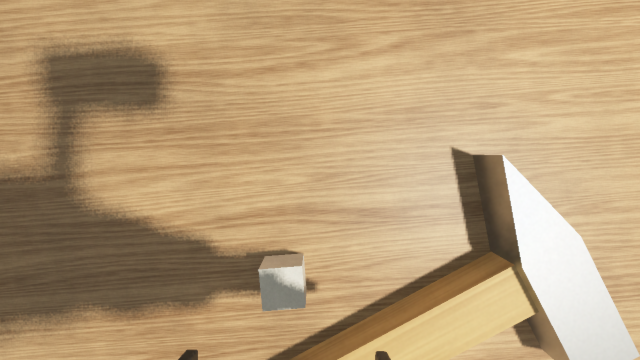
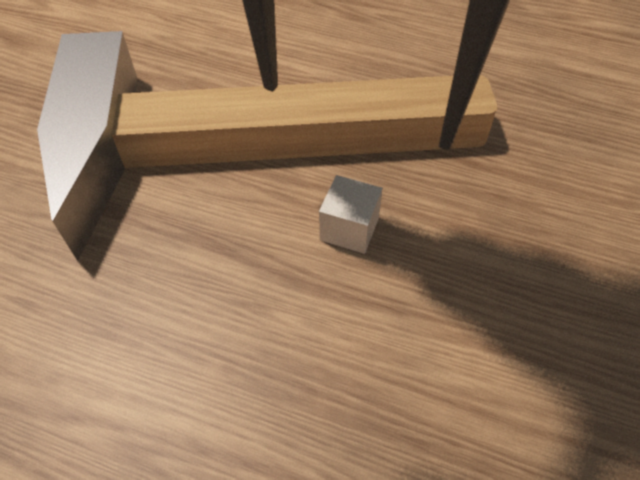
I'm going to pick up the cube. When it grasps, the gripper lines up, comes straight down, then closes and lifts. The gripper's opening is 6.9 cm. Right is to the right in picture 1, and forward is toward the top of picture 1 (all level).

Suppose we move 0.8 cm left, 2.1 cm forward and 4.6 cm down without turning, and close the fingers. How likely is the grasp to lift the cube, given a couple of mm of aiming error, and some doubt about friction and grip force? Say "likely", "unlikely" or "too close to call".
likely
